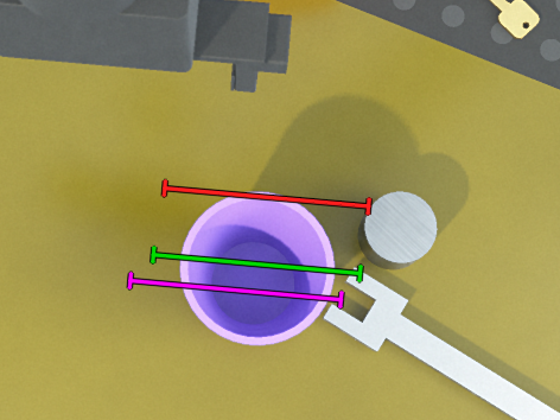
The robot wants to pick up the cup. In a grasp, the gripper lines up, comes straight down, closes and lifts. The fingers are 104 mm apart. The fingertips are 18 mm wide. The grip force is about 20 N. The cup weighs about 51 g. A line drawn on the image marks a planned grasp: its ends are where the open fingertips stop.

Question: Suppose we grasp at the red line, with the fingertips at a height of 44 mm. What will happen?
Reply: It slips out as the fingers close.
